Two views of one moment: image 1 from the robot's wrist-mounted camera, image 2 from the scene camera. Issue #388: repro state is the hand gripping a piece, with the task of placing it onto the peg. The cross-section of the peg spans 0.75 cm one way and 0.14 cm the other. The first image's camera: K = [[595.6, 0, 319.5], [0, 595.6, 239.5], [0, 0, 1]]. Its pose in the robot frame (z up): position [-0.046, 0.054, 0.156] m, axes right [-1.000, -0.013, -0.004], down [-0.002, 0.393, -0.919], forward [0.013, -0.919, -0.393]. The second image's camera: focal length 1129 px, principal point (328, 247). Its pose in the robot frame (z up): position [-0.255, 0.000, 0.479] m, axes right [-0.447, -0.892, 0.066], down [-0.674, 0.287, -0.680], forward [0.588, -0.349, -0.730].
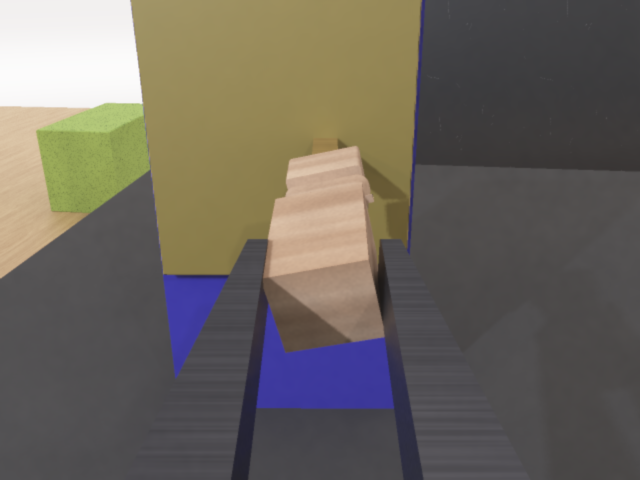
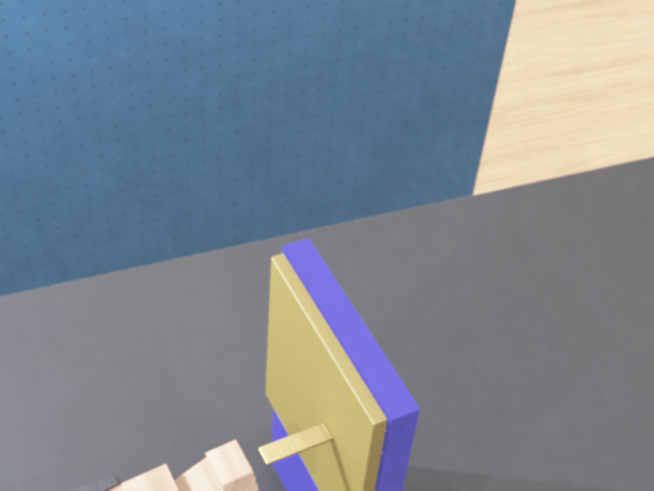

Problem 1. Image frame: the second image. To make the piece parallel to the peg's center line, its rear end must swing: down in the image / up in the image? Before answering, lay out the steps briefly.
Leading end at (247, 465)
20 mm back along its center line: (198, 487)
If it were straight, that would be at (198, 484)
The difference has a component of 3.2 px down in the image
At about 2.72 px/mm, that's 3.2 / 2.72 = 1.2 mm
Its rear end leans asin(1.2 / 20) = 3° that way, so its leading end points up in the image
Final answer: Up
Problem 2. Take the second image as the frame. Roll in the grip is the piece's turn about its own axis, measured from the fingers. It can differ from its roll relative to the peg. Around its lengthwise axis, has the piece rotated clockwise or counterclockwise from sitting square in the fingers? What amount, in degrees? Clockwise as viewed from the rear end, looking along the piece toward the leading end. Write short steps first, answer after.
Across its leading end, its midline runs from (238, 449) to (256, 482)
Square in the fingers, that would run from (237, 446) to (257, 485)
So it's rolled about 13° counterclockwise
Final answer: Counterclockwise, 13°
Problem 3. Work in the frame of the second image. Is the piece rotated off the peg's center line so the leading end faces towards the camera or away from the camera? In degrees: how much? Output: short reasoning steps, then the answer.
If it were straight, the piece would be seen about 77° from end-on
It's seen about 84° from end-on
Its rear end leans 84 - 77 = 7° away from the camera, so its leading end points towards the camera
Final answer: Towards, 7°
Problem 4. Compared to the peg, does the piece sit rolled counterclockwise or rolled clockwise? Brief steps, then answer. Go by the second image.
Across its leading end, its midline runs from (238, 449) to (256, 482)
Matched to the peg, that would run from (237, 446) to (257, 485)
So it's rolled about 13° counterclockwise
Final answer: Counterclockwise
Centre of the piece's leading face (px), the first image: (328, 173)
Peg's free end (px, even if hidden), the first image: (324, 164)
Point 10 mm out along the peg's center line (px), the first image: (324, 175)
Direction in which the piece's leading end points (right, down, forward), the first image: [0.02, -0.51, 0.86]
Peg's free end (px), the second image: (262, 456)
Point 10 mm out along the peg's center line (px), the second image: (238, 466)
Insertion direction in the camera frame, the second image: [0.89, -0.29, 0.35]
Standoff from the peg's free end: 6.7 mm
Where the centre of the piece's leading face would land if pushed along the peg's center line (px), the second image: (263, 459)
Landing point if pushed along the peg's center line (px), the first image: (328, 166)
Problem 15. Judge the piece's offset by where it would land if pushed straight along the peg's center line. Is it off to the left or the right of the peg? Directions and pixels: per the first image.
right
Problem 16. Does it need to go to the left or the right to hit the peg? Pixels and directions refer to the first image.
left
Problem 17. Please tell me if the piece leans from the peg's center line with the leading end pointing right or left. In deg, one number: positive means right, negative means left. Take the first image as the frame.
+1
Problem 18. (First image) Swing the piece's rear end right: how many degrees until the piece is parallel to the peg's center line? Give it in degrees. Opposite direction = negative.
+1
